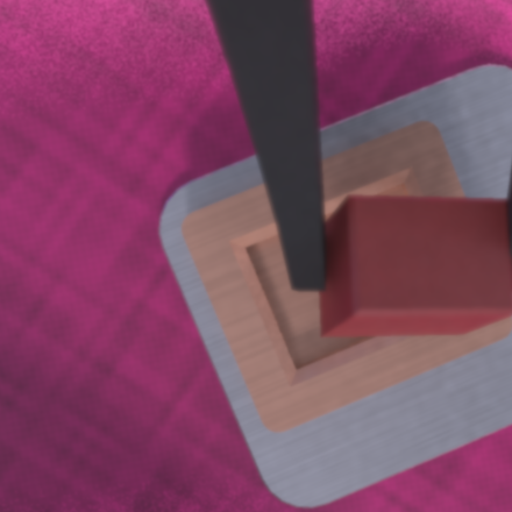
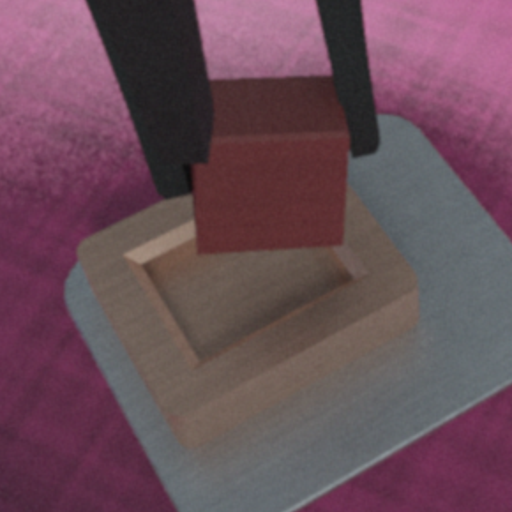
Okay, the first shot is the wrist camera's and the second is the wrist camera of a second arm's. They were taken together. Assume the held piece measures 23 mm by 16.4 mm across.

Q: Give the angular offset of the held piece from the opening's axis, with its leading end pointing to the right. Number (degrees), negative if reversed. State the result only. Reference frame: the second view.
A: -10
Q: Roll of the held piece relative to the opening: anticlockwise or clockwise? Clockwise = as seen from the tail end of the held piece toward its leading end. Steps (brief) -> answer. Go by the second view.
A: Across its leading end, its midline runs from (198, 223) to (331, 216)
Matched to the opening, that would run from (205, 239) to (323, 201)
So it's rolled about 22° clockwise
Answer: Clockwise
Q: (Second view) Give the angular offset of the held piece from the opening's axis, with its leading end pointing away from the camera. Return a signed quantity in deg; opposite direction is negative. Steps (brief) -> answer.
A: Leading end at (265, 220)
20 mm back along its center line: (267, 120)
If it were straight, that would be at (249, 143)
The difference has a component of 21.7 px further from the camera
At about 5.06 px/mm, that's 21.7 / 5.06 = 4.3 mm
Its tail end leans asin(4.3 / 20) = 12° that way, so its leading end points nearer to the camera
Answer: -12
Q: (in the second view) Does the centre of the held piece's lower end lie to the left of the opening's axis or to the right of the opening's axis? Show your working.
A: Leading end at (265, 220), opening at (245, 265)
Gap along the axis ≈ 12.9 mm
Pushed straight in, it lands at (275, 263)
Its miss has a component of 29.4 px to the right
Scale that way ≈ 5.92 px/mm
Offset = 29.4 / 5.92 = 5.0 mm
Answer: Right
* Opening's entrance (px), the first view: (350, 277)
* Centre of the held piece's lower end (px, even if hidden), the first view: (389, 284)
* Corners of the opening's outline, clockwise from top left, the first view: (244, 247), (405, 182), (454, 305), (296, 371)
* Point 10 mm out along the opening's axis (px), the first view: (355, 279)
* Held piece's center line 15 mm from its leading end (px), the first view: (417, 266)
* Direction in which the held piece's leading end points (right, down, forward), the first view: [-0.25, 0.16, 0.95]
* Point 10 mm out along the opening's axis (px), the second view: (237, 231)
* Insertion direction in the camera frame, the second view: [0.03, 0.60, 0.80]
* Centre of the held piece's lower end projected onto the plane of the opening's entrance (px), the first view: (380, 281)
